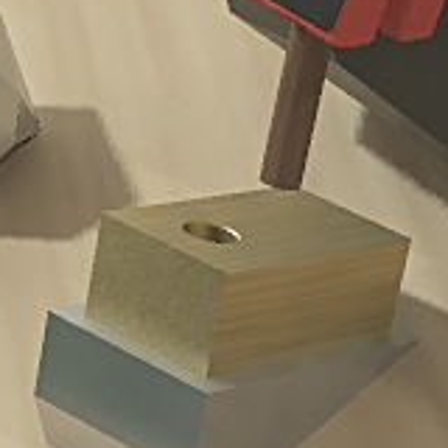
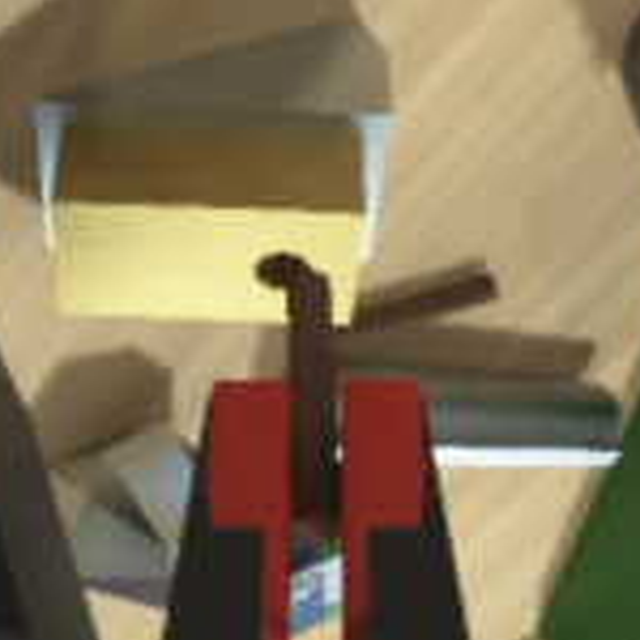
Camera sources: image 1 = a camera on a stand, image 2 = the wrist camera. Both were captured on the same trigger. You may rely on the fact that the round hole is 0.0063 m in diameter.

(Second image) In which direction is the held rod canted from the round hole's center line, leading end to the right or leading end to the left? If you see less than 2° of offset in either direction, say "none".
none
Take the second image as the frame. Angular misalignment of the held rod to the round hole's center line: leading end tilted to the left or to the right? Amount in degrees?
1° left
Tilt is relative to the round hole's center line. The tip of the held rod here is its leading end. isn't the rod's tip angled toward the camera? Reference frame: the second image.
no
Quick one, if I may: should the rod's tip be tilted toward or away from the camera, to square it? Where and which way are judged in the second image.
Toward
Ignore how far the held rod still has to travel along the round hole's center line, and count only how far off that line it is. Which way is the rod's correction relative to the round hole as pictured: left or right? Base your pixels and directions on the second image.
Left
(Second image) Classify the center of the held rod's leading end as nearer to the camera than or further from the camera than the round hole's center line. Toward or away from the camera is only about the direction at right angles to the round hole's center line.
nearer
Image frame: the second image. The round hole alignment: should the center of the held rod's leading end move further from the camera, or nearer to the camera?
further
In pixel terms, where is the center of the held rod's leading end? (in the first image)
(280, 182)
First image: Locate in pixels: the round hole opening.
(211, 232)
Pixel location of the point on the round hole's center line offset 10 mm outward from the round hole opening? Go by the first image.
(227, 149)
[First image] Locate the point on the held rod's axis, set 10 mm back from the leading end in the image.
(298, 96)
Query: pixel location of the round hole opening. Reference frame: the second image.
(282, 271)
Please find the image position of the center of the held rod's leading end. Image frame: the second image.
(308, 284)
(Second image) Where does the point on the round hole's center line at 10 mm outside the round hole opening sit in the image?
(281, 341)
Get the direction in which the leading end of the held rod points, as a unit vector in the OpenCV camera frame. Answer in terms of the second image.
[-0.03, -0.83, 0.56]
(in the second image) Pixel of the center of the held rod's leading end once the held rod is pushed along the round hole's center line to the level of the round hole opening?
(308, 213)
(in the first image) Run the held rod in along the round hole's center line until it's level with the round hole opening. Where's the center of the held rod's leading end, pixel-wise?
(262, 265)
